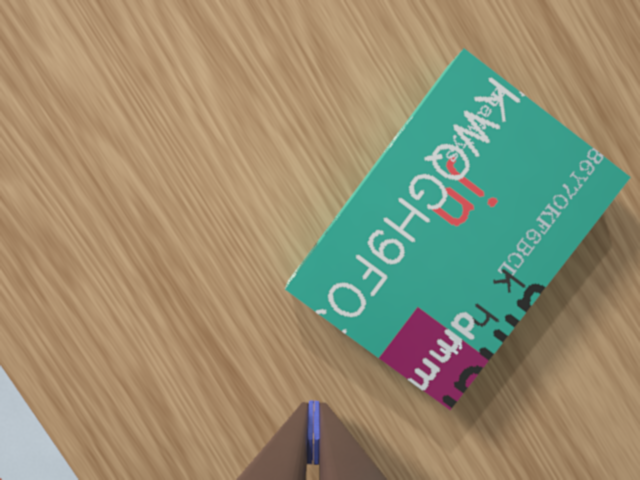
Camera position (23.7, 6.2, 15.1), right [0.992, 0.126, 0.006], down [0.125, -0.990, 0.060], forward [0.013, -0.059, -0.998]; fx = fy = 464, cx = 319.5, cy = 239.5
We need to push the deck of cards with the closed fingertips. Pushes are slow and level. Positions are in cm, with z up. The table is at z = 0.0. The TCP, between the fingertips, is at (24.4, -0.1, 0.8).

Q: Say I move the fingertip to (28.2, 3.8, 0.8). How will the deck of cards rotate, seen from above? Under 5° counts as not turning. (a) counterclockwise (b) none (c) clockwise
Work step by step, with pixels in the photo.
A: The push goes from (313, 411) to (448, 304).
In the photo, it goes mostly right.
The center of mass is at (448, 232).
The push's line passes below the center of mass.
Pushing right, below the center of mass, turns it counterclockwise.
Answer: a

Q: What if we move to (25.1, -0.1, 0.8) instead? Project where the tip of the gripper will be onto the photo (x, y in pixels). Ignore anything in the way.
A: (336, 414)

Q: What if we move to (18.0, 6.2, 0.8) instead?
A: (131, 188)

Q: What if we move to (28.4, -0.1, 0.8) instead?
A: (438, 426)

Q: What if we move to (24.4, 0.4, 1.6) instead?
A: (315, 406)

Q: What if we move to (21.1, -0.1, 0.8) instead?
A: (208, 399)
